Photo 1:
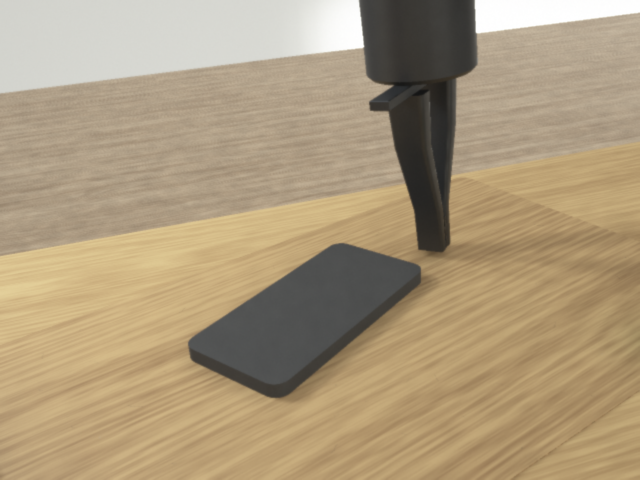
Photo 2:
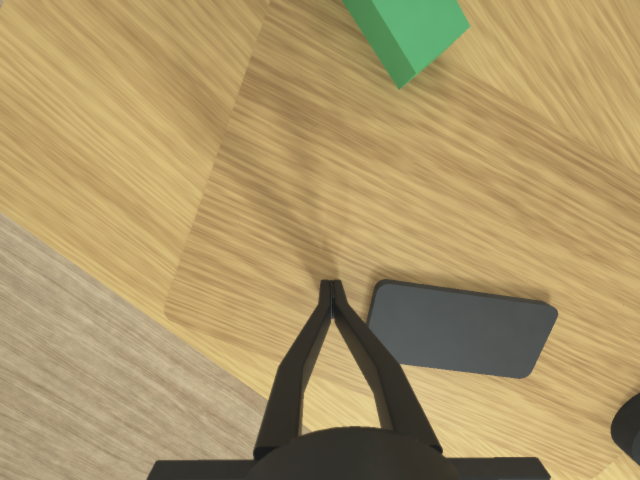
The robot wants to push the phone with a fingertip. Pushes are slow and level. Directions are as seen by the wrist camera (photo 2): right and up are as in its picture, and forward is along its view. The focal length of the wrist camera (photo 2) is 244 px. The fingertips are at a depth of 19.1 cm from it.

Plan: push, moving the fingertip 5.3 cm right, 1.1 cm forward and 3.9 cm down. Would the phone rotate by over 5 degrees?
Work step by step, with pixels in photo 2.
The push goes from (330, 290) to (393, 334).
In photo 2, it goes mostly right.
The center of mass is at (455, 330).
The push's line passes below the center of mass.
Pushing right, below the center of mass, turns it counterclockwise.
Answer: Yes

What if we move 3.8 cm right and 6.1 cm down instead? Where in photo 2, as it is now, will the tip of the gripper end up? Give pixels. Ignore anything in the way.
(378, 367)
